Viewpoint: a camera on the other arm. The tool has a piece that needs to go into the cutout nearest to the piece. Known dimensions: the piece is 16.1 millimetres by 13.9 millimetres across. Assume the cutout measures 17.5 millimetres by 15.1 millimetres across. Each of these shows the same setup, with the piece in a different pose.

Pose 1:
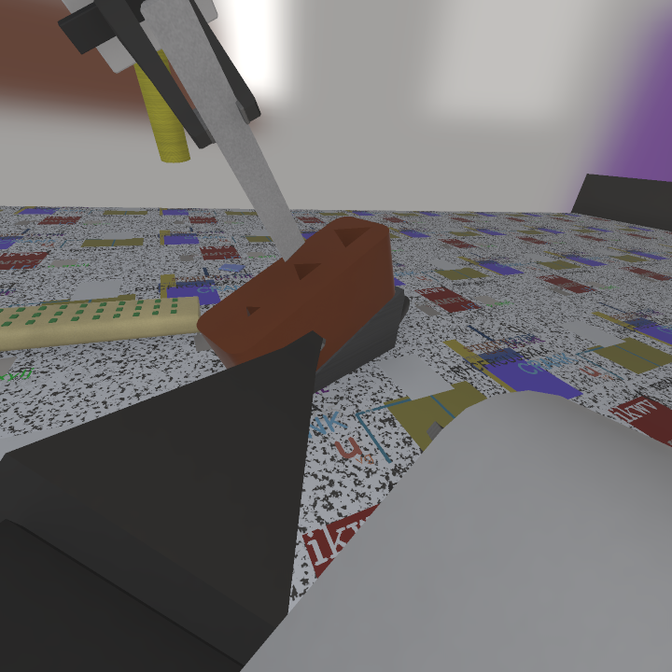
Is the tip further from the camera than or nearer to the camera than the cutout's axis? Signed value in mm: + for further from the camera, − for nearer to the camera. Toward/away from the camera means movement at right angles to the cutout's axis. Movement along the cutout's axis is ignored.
2.1
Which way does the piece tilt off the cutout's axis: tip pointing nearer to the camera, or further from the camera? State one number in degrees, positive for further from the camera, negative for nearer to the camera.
6

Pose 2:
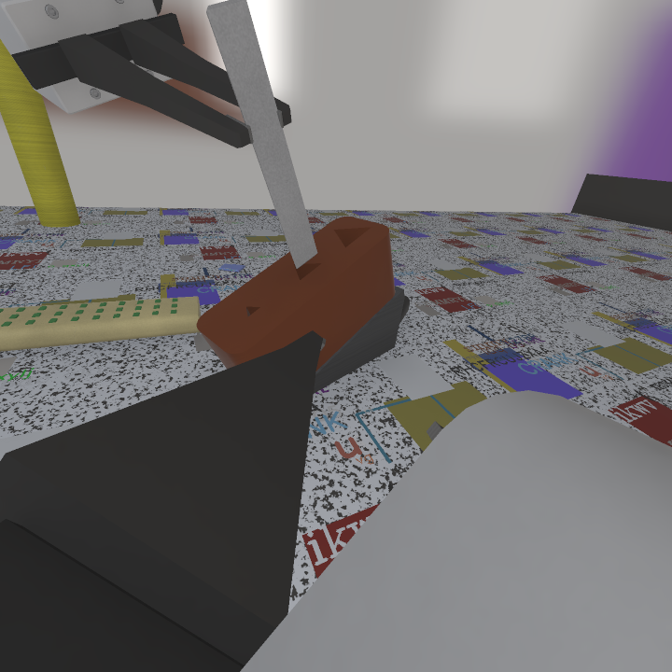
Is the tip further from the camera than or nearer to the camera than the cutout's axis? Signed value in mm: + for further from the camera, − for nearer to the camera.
0.0
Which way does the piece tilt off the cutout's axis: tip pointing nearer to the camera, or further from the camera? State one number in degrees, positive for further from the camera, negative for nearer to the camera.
0

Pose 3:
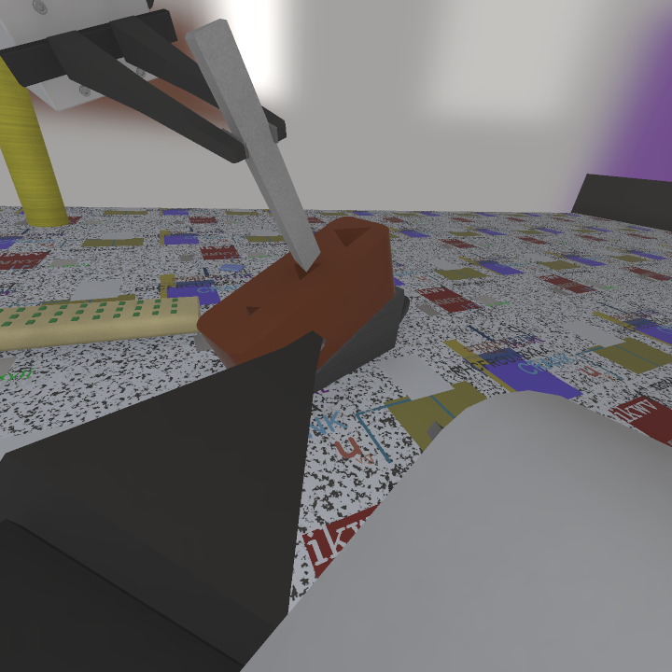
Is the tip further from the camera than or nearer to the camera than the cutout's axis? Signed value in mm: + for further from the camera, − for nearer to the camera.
1.7
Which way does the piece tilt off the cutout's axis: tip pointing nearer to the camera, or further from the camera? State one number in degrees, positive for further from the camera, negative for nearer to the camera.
4

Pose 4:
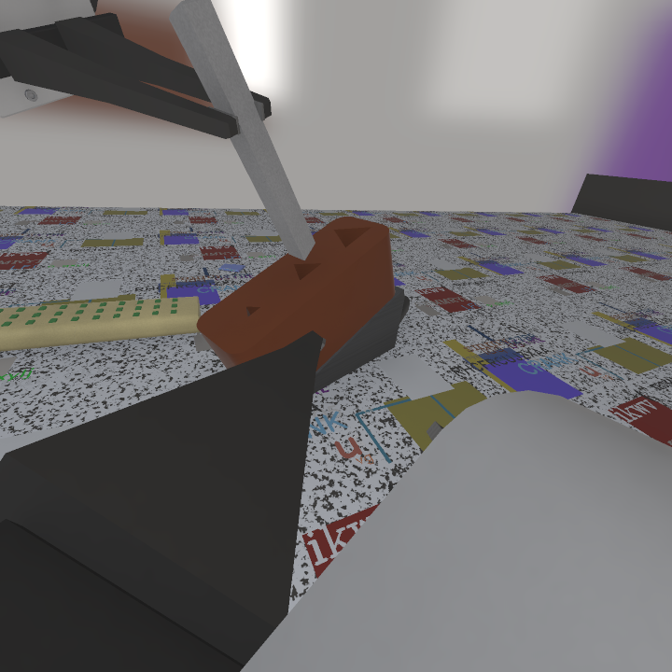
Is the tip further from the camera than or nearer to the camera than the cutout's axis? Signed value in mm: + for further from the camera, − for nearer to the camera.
0.2
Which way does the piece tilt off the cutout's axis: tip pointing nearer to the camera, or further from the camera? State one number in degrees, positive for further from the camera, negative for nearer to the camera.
-3

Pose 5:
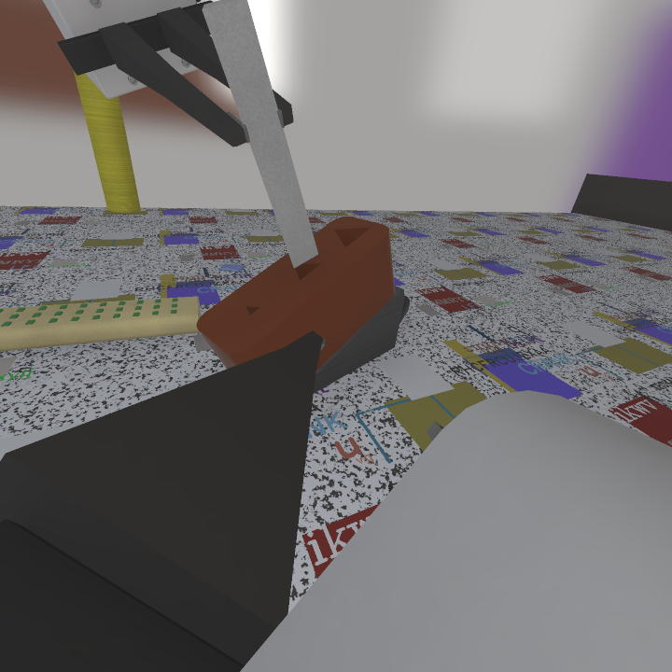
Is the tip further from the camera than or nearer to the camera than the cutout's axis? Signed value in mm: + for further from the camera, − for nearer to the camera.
-0.3
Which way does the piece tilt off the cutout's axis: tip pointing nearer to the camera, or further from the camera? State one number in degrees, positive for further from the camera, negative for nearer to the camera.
0

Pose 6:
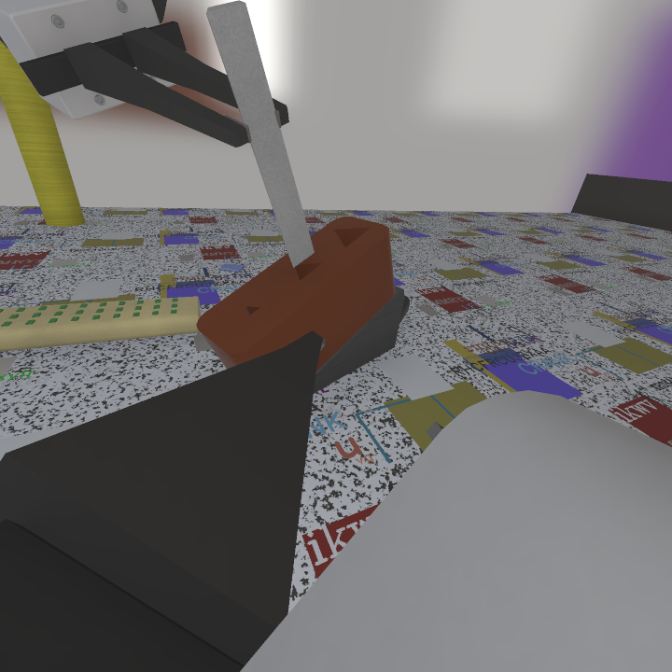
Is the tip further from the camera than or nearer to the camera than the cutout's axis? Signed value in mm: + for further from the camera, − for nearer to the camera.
2.4
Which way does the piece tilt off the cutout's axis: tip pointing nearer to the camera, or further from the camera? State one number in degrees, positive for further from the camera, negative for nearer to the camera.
-1

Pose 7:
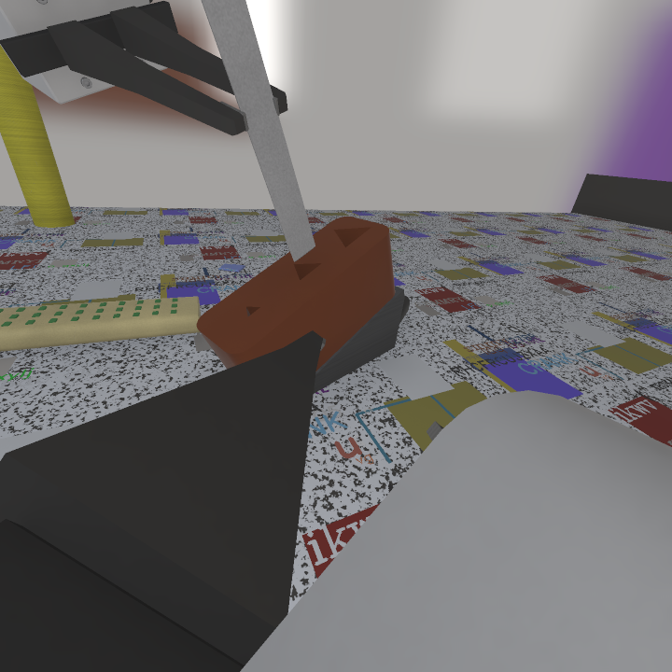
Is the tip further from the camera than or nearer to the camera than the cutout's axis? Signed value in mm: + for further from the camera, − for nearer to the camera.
0.0
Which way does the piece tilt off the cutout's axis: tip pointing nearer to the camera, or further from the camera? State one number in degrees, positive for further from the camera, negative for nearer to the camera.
0

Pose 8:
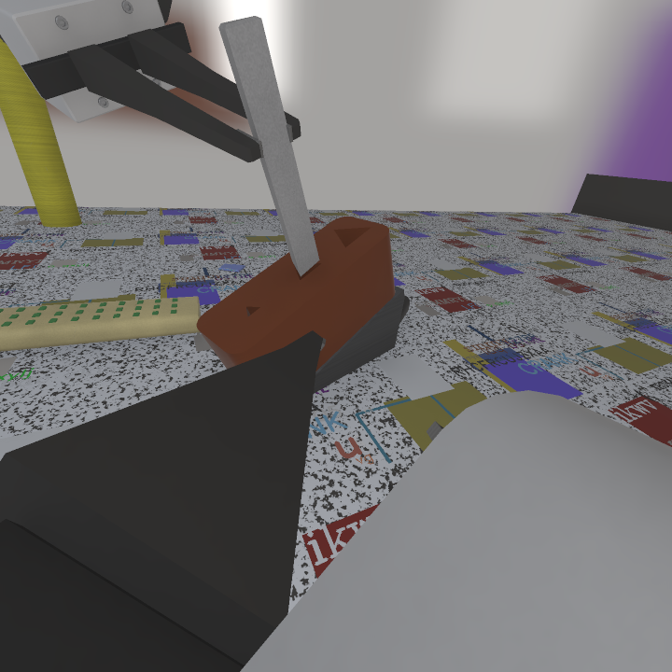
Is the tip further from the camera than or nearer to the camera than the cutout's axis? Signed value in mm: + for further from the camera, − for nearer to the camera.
0.0
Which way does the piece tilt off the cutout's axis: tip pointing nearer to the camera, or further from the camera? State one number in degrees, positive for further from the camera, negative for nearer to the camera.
3
